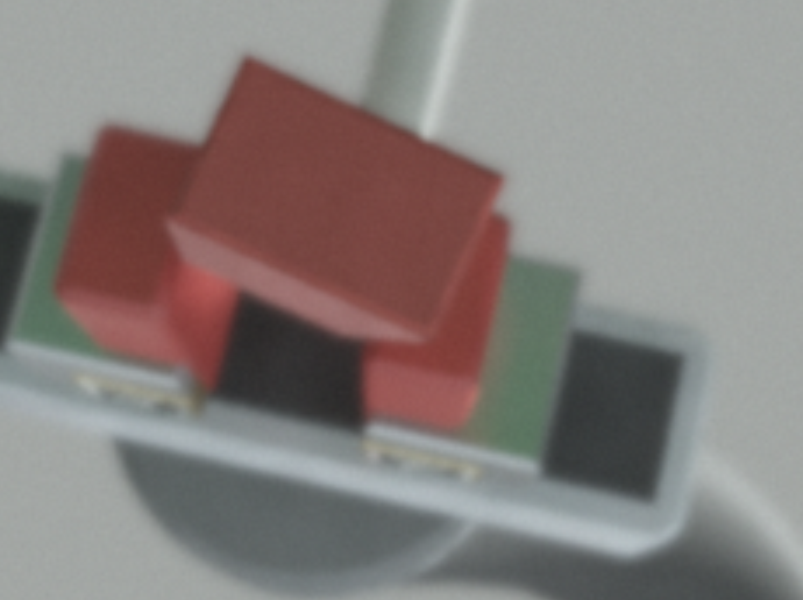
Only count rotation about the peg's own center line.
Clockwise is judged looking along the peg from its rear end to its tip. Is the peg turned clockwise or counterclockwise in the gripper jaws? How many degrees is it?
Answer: Counterclockwise, 12°
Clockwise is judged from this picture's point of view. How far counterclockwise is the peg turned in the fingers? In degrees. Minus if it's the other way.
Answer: -12
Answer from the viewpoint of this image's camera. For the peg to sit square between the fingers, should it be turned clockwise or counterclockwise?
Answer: Counterclockwise
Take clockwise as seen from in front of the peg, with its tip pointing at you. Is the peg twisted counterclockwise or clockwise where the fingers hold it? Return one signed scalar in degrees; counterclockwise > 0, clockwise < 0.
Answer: -12
